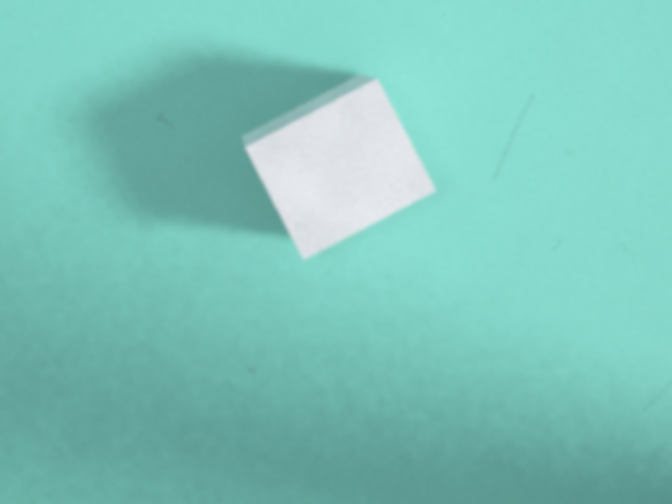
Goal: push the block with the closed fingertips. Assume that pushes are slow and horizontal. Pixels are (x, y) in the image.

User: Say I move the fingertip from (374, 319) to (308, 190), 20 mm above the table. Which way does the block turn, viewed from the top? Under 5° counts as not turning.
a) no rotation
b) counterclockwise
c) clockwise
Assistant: c
